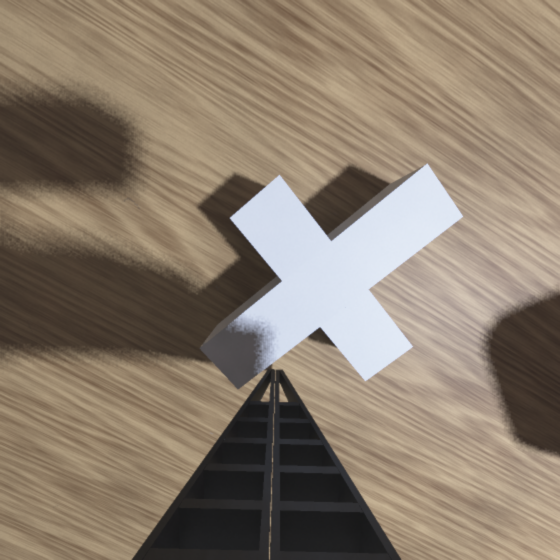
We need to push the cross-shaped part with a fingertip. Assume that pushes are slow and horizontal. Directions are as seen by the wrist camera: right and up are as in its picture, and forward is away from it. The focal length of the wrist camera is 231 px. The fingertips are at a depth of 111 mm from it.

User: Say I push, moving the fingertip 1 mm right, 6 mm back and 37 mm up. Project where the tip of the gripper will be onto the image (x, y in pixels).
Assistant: (278, 299)

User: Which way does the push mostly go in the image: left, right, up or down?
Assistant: up

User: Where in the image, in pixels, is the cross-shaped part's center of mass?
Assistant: (319, 279)

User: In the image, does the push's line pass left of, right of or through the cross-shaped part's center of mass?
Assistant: Left of it

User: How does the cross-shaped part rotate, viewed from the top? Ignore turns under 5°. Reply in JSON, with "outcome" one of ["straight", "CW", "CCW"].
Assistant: {"outcome": "CW"}

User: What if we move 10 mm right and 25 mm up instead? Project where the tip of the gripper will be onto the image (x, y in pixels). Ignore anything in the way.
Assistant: (295, 322)

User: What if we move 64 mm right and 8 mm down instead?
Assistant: (407, 391)

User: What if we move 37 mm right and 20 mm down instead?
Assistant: (352, 415)

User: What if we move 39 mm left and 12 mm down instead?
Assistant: (193, 400)
